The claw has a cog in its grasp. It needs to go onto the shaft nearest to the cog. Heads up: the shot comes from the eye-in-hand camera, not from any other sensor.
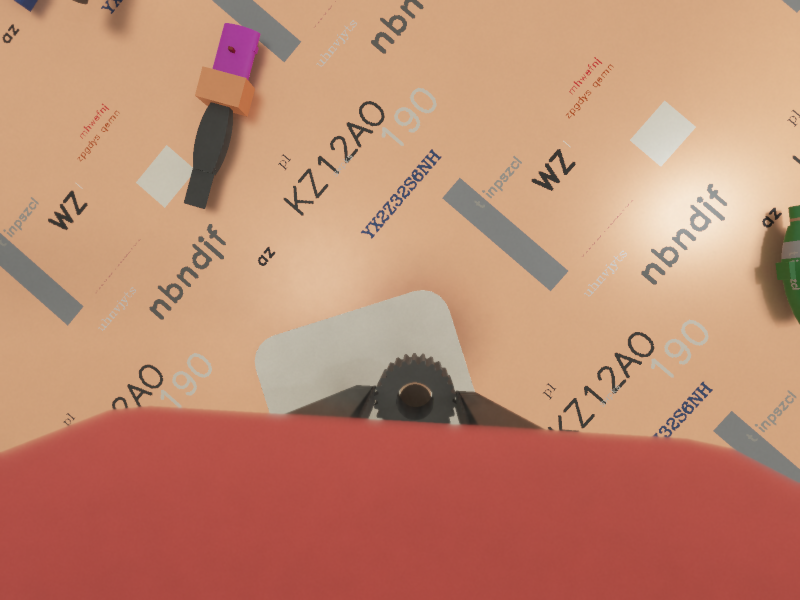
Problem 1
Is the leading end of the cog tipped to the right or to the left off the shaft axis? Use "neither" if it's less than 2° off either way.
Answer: neither
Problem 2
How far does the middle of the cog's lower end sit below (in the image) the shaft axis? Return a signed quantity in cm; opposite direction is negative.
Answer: -0.38
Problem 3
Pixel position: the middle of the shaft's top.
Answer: (415, 400)
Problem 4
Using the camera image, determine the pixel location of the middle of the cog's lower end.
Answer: (415, 390)
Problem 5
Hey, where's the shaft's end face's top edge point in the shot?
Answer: (415, 384)
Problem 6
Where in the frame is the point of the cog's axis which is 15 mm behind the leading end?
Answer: (415, 399)
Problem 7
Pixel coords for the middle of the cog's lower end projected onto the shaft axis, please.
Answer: (415, 400)
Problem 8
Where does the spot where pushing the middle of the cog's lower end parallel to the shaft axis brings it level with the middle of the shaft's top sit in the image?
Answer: (415, 390)
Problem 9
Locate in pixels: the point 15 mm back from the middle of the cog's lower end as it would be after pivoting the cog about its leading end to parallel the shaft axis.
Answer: (415, 399)
